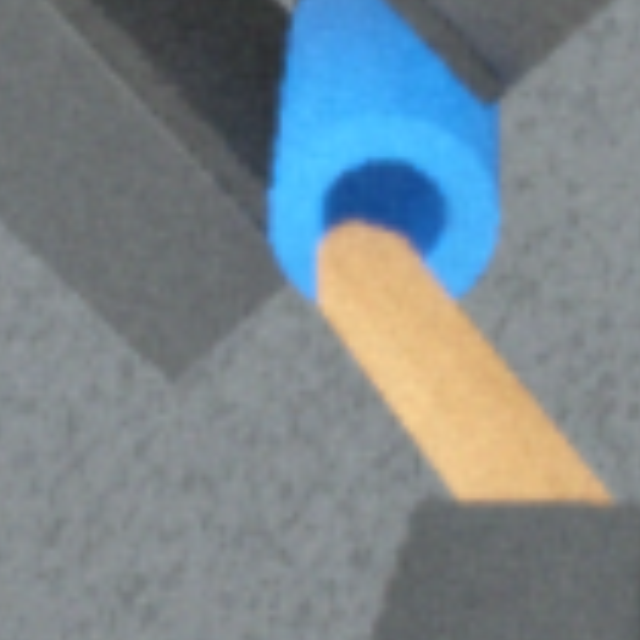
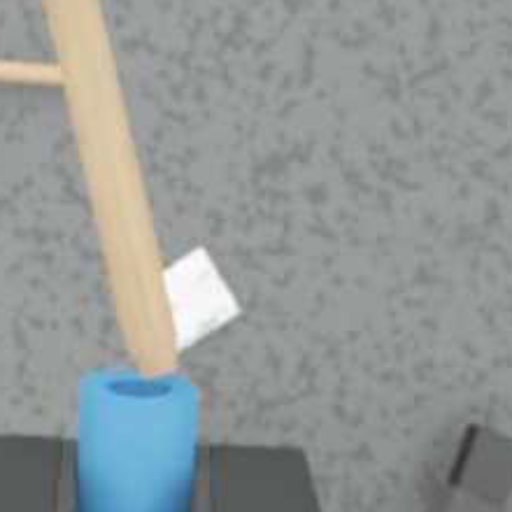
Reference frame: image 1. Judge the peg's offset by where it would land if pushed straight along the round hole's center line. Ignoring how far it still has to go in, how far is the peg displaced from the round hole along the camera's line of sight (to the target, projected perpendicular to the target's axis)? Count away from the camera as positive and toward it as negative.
+1.0 mm
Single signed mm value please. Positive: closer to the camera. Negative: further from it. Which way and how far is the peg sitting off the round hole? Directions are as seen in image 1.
-1.0
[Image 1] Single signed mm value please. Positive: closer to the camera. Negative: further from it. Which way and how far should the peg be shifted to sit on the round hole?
1.0
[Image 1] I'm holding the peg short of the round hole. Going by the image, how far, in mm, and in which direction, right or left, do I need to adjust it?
1.4 mm, right
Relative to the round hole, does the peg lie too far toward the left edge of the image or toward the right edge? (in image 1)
It lies too far toward the left edge.
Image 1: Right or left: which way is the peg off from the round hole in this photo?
It's off to the left.
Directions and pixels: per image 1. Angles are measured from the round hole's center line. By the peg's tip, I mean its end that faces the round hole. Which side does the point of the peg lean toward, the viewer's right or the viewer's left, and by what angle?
The viewer's left, 19°
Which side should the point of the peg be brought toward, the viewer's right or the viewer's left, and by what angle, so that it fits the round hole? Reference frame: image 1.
The viewer's right, 19°
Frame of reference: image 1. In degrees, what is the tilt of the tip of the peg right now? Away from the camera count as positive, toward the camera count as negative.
+5°
